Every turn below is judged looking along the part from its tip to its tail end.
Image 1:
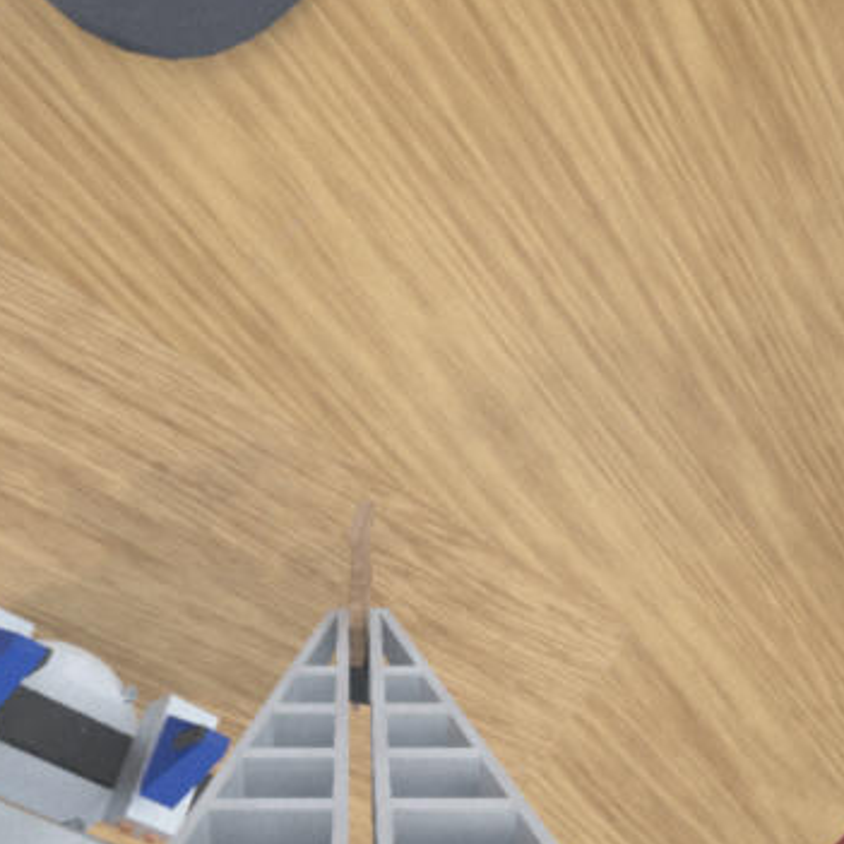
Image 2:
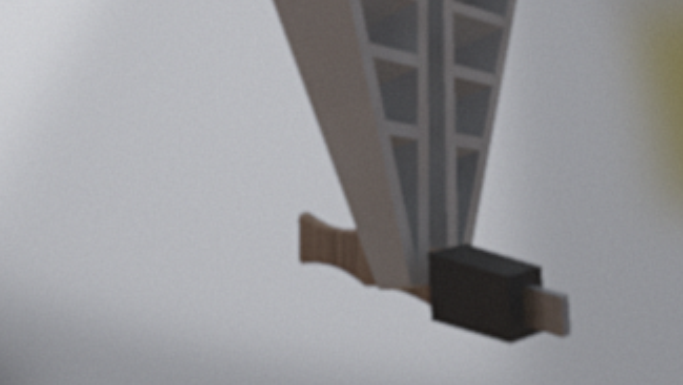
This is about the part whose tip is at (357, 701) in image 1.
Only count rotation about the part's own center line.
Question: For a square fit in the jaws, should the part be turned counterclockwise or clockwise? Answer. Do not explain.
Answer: clockwise

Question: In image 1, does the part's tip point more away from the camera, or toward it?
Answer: away
